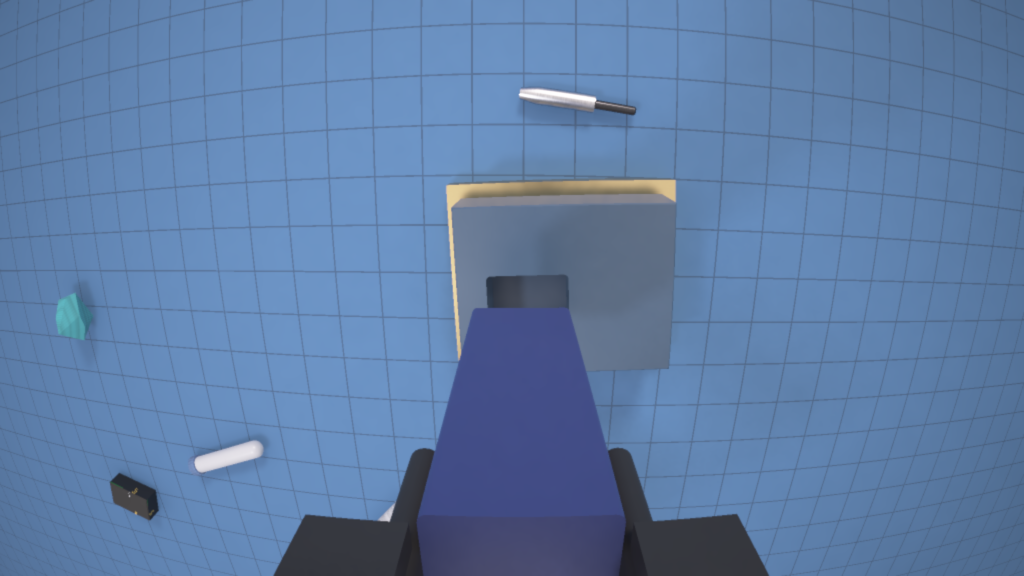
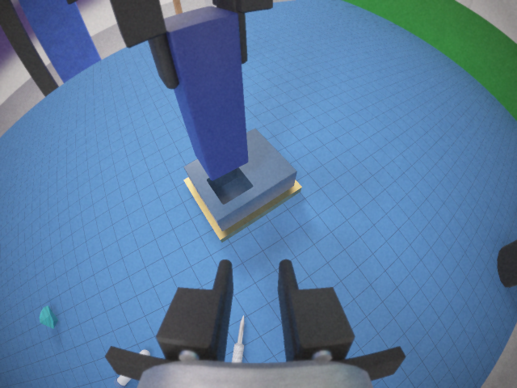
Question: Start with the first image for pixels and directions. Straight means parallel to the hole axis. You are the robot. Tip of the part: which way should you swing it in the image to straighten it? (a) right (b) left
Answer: a
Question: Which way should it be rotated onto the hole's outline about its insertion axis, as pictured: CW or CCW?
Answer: CCW
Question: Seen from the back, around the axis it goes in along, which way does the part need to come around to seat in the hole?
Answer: Counterclockwise
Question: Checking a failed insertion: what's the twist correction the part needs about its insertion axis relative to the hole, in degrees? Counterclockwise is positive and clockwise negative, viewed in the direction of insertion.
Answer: 2°
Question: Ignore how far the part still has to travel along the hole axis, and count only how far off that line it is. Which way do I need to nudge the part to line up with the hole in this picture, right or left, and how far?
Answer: Right, 1 mm
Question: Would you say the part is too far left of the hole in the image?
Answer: Yes
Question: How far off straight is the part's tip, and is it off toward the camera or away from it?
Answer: 2°, away from the camera
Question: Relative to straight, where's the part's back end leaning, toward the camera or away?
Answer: It's leaning toward the camera.
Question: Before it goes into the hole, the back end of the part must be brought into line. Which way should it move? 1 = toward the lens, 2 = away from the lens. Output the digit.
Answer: 2
